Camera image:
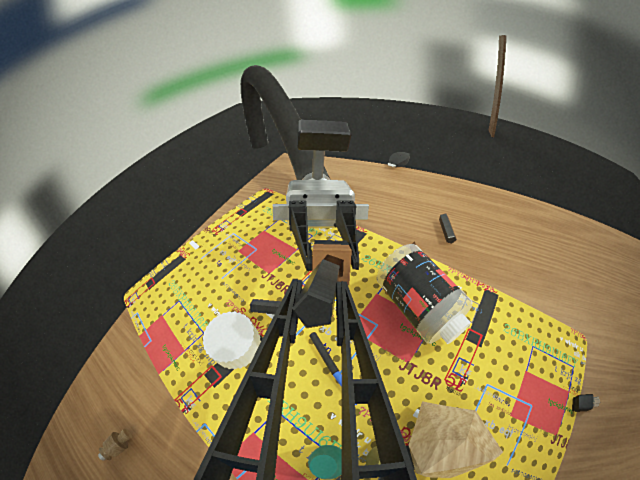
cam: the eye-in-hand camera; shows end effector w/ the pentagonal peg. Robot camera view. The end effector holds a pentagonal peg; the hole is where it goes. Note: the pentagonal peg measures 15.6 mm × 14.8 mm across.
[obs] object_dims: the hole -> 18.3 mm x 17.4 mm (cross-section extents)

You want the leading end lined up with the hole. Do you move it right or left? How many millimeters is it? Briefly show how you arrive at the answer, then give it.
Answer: Leading end at (326, 272), hole at (331, 267)
Gap along the axis ≈ 25.0 mm
Pushed straight in, it lands at (326, 261)
Its miss has a component of 4.5 px left
Scale that way ≈ 1.55 px/mm
Offset = 4.5 / 1.55 = 2.9 mm
Answer: Right, 2.9 mm
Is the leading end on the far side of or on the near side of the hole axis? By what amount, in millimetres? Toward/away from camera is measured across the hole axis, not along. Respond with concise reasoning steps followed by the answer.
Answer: Leading end at (326, 272), hole at (331, 267)
Gap along the axis ≈ 25.0 mm
Pushed straight in, it lands at (326, 261)
Its miss has a component of 7.0 px to the near side
Scale that way ≈ 1.49 px/mm
Offset = 7.0 / 1.49 = 4.7 mm
Answer: Near side, 4.7 mm
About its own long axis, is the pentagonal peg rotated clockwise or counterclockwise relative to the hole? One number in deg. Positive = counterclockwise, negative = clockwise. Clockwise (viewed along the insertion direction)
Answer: -2
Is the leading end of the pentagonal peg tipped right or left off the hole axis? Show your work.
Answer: Leading end at (326, 272)
30 mm back along its center line: (320, 292)
If it were straight, that would be at (327, 293)
The difference has a component of 7.2 px left
At about 2.31 px/mm, that's 7.2 / 2.31 = 3.1 mm
Its rear end leans asin(3.1 / 30) = 6° that way, so its leading end points right
Answer: Right
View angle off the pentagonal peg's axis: 18°
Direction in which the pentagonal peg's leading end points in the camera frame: [0.12, -0.16, 0.98]
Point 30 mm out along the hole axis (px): (332, 283)
